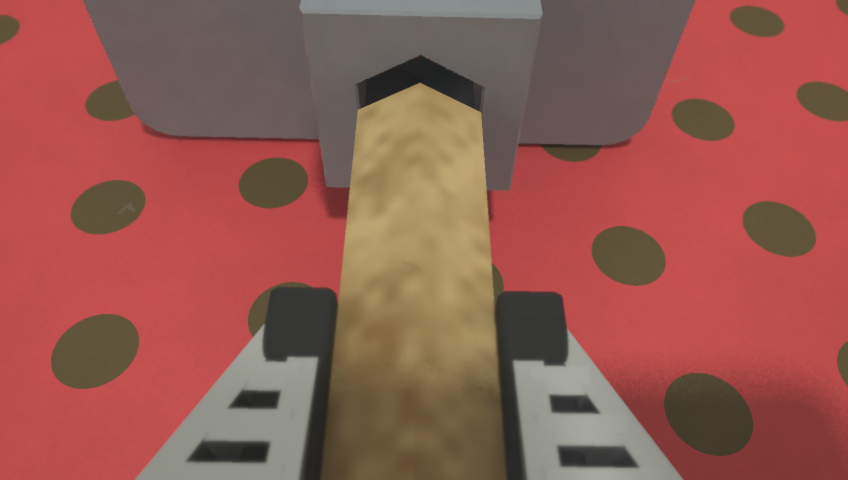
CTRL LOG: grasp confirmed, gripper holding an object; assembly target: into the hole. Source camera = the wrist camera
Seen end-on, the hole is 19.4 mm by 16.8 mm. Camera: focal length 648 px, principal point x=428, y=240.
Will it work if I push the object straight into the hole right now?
Yes. It's lined up and straight, so push it straight in.

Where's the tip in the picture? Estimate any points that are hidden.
x=419, y=133

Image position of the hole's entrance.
x=419, y=114

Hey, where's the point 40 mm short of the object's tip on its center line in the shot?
x=414, y=415

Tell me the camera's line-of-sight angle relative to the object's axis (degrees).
44°

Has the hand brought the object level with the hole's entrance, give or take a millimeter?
no

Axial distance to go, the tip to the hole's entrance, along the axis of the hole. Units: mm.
4 mm

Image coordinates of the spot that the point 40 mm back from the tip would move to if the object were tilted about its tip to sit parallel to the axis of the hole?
x=413, y=415

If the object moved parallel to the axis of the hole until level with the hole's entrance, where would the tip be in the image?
x=419, y=113
